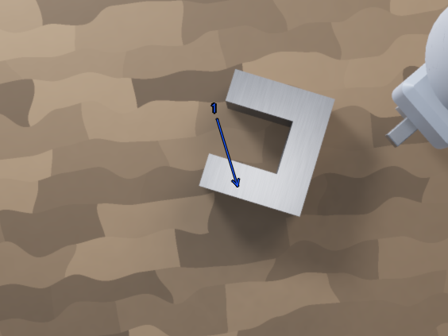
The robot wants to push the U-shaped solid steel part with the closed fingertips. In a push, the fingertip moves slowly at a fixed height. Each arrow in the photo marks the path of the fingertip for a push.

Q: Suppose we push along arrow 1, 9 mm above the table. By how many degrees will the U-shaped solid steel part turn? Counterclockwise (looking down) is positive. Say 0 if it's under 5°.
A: 26
